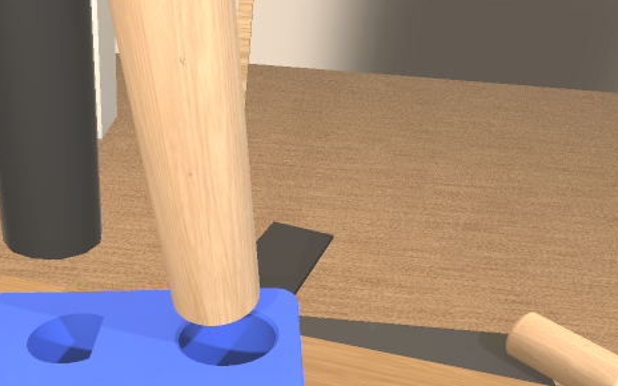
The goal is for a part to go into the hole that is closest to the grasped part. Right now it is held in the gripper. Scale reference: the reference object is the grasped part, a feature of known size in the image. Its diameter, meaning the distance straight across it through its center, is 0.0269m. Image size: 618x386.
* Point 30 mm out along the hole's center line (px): (221, 248)
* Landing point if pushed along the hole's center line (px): (218, 330)
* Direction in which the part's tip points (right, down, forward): [0.10, 0.68, 0.73]
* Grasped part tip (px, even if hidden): (216, 298)
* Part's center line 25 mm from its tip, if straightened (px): (211, 224)
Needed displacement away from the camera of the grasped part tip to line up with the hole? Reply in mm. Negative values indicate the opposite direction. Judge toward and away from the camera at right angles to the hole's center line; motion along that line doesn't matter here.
-2.6
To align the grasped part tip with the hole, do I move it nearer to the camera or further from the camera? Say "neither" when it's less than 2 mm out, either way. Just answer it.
Nearer
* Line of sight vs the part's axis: 46°
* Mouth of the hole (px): (226, 334)
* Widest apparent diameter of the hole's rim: 97 px
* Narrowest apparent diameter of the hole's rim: 54 px
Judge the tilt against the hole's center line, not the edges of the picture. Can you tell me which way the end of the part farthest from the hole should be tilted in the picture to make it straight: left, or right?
Right
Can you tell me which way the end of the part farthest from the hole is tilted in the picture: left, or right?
Left
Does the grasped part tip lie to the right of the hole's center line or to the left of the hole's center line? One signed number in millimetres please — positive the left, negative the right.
2.4
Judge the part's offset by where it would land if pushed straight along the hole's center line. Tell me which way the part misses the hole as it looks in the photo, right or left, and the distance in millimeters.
Left, 2.4 millimeters
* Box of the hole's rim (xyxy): [178, 309, 275, 363]
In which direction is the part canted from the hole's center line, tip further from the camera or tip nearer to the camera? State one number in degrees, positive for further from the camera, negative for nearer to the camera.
13
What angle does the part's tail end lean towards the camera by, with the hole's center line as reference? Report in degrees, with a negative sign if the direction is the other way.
13
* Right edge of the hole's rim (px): (275, 331)
